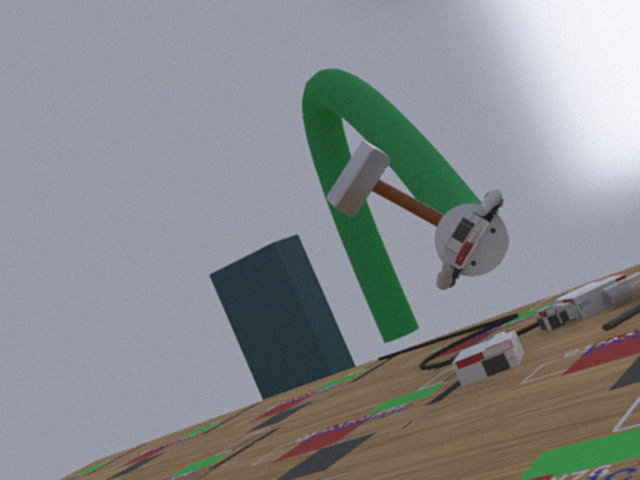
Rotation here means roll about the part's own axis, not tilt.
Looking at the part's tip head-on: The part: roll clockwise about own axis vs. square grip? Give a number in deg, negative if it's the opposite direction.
0

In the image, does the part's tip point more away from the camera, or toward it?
toward
